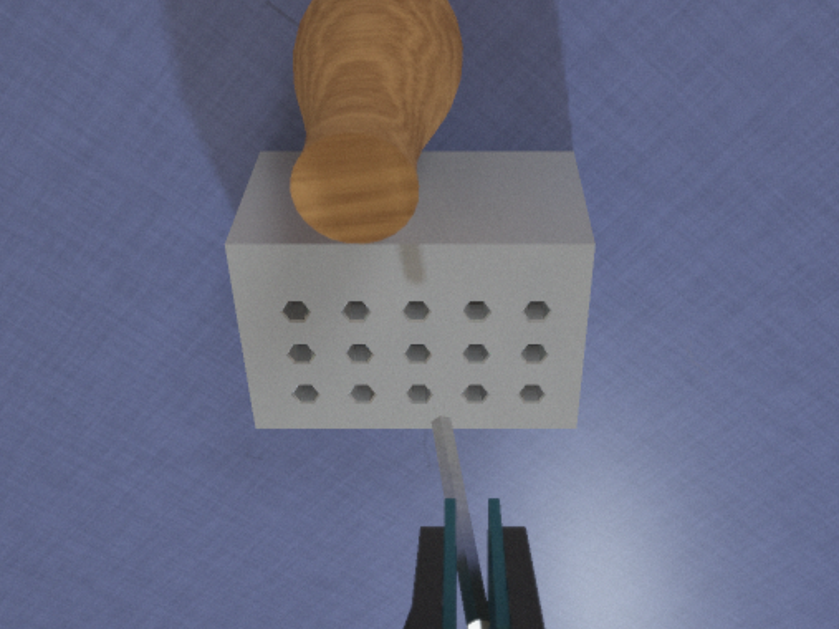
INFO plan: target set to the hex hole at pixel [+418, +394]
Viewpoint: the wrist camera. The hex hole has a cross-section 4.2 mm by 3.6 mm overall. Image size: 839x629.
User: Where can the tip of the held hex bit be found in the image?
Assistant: (441, 422)

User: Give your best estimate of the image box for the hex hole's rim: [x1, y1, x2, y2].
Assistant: [406, 386, 430, 402]

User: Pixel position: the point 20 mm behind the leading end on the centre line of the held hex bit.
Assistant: (461, 532)

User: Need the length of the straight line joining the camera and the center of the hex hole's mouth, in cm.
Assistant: 15.1 cm

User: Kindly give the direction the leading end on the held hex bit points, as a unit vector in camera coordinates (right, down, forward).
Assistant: [-0.15, -0.56, 0.81]

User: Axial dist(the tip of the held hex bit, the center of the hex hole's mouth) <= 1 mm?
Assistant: No

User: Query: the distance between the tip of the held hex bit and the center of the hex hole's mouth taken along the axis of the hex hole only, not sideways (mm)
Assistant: 10.9

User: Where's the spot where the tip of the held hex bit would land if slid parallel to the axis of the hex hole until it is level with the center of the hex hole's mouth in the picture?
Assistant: (442, 373)

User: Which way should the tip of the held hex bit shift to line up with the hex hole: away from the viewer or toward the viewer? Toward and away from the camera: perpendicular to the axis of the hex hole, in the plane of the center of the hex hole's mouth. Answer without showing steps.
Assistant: Away

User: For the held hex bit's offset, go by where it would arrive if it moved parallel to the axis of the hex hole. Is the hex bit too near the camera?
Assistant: Yes

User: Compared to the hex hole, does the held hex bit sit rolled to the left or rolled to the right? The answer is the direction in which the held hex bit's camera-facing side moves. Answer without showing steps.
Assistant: Right

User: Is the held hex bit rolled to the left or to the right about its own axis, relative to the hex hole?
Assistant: Right

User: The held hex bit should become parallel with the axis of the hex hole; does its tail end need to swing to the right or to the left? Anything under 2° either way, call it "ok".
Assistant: Left

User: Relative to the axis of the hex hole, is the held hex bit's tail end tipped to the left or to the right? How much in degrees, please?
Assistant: 8.6° right

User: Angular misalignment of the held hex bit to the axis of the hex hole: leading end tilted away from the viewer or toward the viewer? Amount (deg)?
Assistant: 1.2° toward

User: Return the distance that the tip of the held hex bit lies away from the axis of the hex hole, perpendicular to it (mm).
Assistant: 6.0
